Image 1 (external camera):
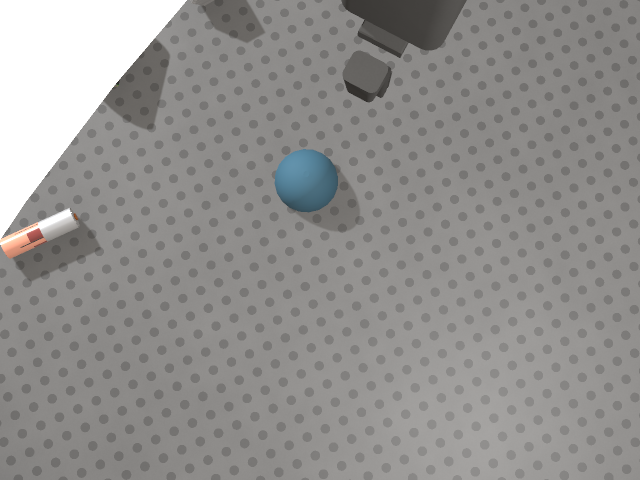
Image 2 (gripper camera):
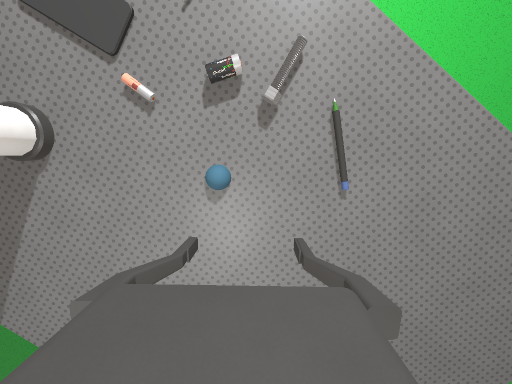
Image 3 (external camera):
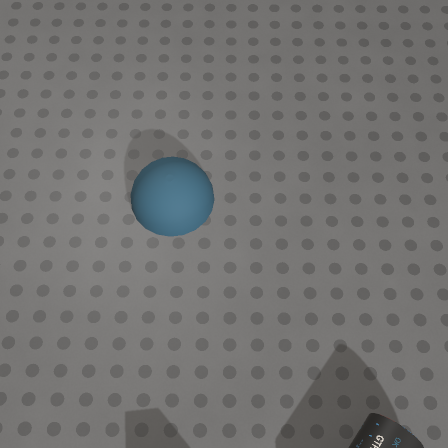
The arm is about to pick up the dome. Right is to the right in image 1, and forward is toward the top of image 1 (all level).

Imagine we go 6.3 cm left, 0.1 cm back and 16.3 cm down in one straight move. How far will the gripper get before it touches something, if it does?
All the way
